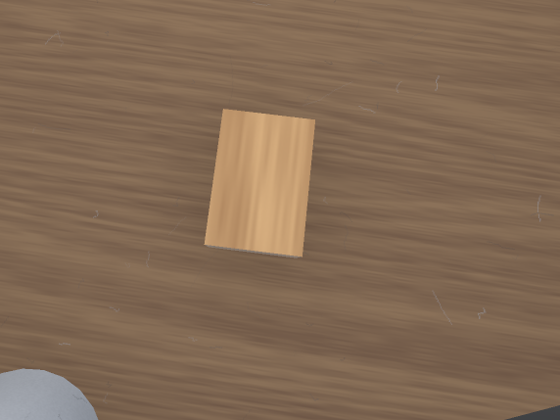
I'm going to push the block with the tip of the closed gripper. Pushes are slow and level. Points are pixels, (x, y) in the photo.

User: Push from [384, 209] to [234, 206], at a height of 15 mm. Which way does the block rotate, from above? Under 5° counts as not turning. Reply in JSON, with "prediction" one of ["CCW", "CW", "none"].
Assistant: {"prediction": "CW"}
